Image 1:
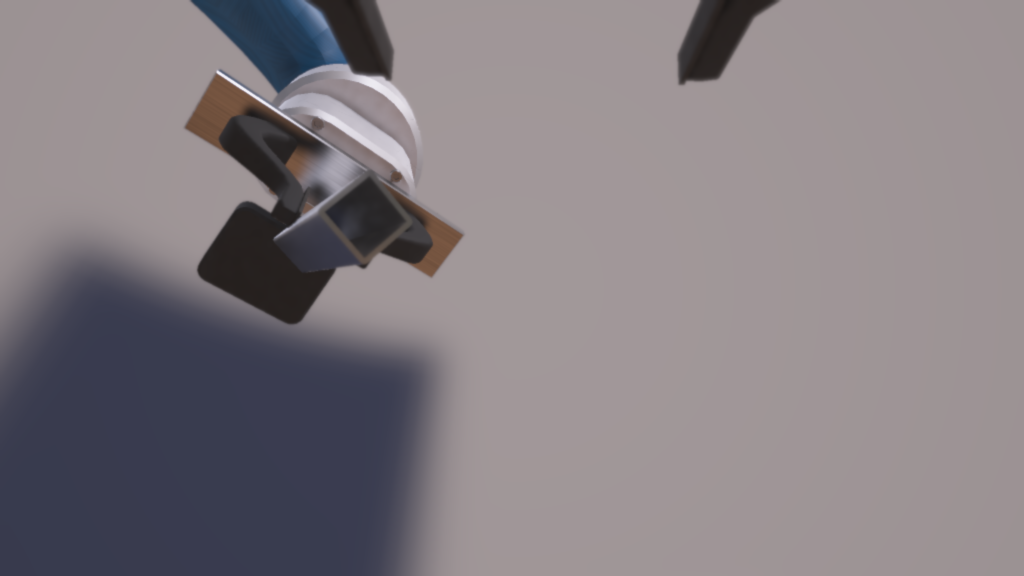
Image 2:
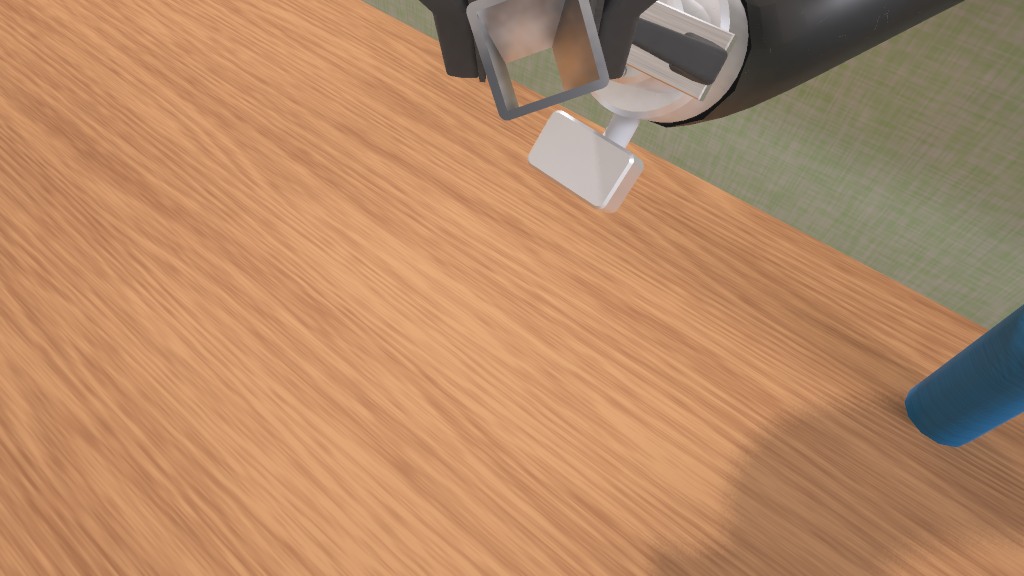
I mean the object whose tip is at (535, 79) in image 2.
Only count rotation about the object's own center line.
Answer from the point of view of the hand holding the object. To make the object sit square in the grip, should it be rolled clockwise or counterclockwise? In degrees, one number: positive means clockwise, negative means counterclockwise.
19
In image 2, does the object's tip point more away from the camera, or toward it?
away
